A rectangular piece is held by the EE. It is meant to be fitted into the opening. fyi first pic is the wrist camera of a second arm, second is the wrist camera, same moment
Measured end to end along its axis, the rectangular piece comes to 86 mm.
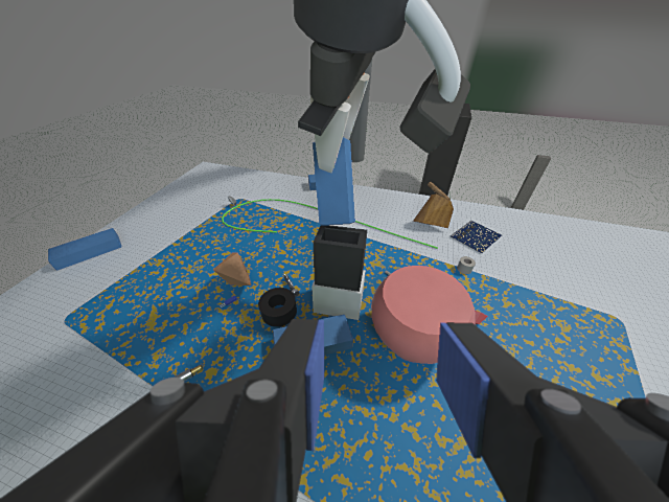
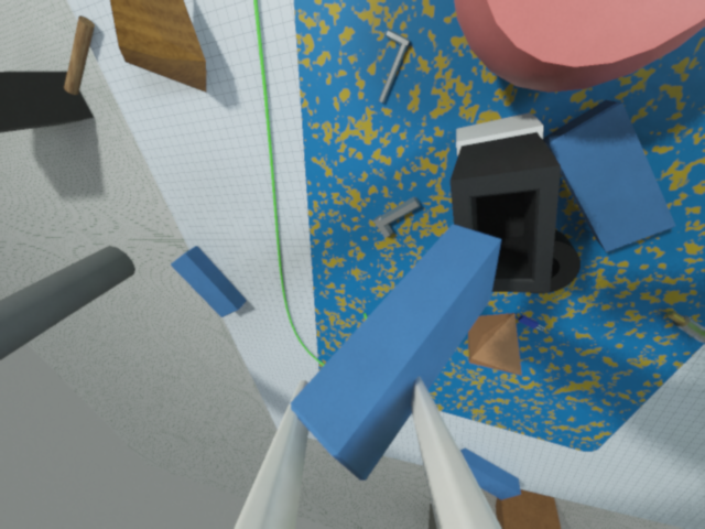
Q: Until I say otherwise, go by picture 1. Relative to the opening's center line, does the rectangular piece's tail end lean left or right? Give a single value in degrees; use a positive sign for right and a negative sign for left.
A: -6

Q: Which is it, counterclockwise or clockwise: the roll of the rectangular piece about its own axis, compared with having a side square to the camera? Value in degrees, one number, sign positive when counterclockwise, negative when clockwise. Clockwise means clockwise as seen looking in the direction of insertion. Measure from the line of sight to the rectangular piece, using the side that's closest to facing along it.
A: -22

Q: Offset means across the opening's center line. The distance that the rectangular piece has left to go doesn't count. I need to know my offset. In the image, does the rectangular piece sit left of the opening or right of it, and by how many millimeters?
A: Left of it, 3.5 mm

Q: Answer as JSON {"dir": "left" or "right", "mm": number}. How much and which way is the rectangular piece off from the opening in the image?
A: {"dir": "left", "mm": 3.5}

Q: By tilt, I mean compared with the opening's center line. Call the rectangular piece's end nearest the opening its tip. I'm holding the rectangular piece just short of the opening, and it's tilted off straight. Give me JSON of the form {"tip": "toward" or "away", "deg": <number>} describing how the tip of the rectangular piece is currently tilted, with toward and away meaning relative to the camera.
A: {"tip": "toward", "deg": 27}

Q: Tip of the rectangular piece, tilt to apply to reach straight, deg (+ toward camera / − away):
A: -27°

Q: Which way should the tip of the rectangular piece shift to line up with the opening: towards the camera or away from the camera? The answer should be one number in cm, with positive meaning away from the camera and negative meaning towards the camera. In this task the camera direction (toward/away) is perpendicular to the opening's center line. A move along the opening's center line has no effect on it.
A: -1.15

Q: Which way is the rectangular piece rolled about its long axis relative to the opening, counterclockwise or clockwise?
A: clockwise

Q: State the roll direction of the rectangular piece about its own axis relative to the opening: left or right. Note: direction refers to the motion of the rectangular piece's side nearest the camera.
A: left

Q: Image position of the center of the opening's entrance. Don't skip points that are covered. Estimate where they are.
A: (340, 235)

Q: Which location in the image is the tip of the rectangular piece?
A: (337, 224)

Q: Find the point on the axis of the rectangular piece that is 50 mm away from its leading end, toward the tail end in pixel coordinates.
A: (333, 176)

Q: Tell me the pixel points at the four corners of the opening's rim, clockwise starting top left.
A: (325, 228), (359, 232), (356, 244), (320, 239)

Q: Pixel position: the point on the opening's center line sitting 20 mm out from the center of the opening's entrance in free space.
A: (340, 219)

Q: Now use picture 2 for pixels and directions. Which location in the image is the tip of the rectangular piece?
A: (473, 262)

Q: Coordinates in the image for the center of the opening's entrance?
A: (502, 240)

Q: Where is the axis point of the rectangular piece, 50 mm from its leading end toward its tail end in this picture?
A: (401, 354)

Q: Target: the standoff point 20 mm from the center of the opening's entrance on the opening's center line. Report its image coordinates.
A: (504, 267)

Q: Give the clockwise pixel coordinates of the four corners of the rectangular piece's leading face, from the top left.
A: (457, 225), (498, 238), (489, 295), (454, 280)

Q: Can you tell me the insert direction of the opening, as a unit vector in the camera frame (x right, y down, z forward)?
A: [0.36, -0.53, 0.77]

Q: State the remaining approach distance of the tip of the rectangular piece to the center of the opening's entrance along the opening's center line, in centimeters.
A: 0.74 cm

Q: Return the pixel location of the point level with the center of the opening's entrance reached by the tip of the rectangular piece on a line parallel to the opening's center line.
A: (474, 253)

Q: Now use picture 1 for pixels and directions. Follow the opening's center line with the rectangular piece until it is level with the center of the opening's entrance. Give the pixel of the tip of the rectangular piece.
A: (337, 229)

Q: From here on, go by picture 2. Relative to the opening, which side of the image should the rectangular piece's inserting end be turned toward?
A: Left
